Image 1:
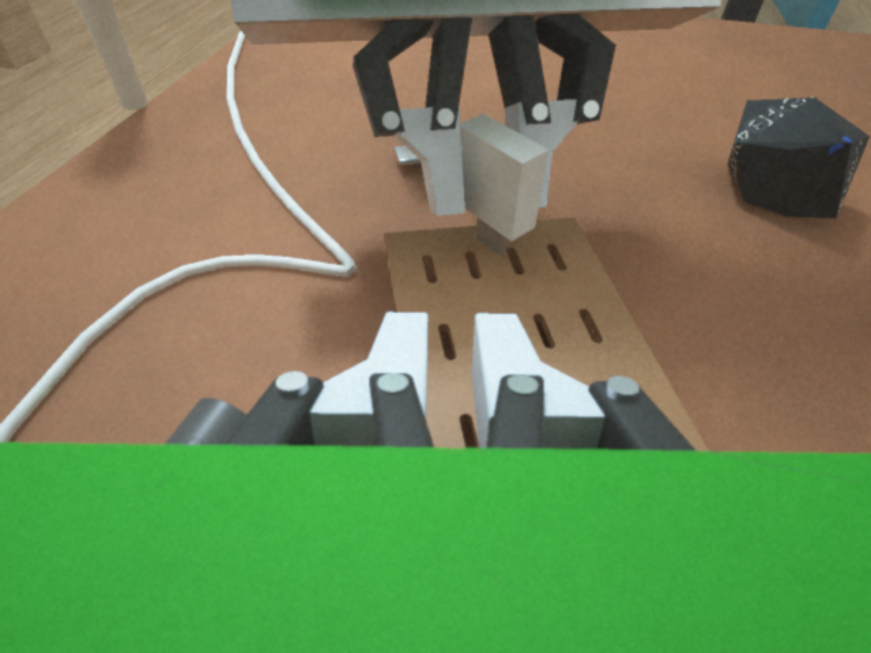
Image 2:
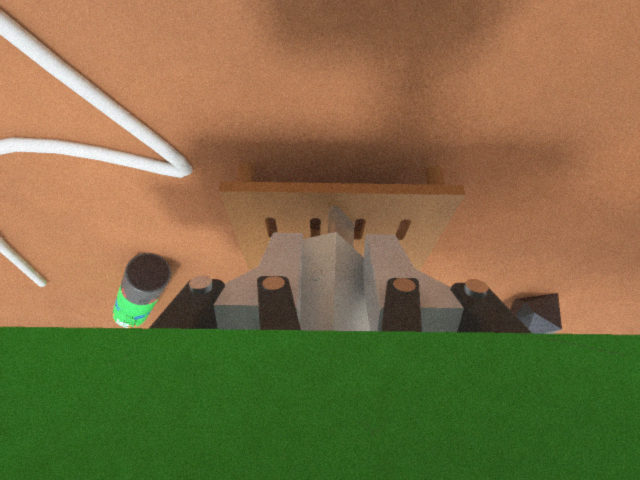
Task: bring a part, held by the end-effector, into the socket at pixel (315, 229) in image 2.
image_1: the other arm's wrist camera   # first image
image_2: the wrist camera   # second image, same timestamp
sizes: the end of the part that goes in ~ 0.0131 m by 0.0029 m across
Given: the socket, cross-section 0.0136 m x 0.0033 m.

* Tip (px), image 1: (490, 244)
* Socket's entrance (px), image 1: (472, 264)
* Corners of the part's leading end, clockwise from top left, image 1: (475, 237), (481, 233), (506, 252), (500, 256)
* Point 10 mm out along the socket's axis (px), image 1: (475, 239)
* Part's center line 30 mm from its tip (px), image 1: (498, 165)
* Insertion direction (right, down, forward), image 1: [-0.02, 0.68, 0.73]
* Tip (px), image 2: (341, 215)
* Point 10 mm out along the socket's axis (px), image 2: (314, 257)
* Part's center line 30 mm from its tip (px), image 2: (339, 314)
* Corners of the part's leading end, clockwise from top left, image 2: (328, 207), (336, 205), (354, 223), (346, 225)
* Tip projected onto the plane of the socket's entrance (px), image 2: (341, 215)
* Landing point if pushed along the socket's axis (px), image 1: (490, 245)

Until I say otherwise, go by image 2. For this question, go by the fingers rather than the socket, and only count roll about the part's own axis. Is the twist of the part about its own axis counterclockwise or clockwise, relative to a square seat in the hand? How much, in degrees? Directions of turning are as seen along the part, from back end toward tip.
Counterclockwise, 30°

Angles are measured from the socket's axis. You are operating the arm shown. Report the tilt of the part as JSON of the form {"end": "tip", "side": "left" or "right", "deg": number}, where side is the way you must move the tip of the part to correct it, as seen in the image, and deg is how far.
{"end": "tip", "side": "left", "deg": 2}

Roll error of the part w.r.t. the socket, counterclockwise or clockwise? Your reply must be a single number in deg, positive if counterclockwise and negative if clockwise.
30

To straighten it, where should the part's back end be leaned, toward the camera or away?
It should be leaned toward the camera.

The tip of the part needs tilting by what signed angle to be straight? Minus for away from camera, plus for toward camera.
-2°

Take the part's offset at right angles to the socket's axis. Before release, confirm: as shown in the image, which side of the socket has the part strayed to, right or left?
Right

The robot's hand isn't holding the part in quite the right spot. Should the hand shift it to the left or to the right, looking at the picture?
It should shift it to the left.

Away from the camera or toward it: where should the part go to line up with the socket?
Away from it

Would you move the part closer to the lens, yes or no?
No

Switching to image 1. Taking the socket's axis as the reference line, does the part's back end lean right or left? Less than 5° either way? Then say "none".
none

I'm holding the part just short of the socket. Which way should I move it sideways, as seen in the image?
Left.

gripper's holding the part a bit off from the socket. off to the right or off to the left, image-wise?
to the right

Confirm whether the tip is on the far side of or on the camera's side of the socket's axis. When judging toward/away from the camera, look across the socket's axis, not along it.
Far side

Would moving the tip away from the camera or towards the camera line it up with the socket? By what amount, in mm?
Towards, 10.6 mm
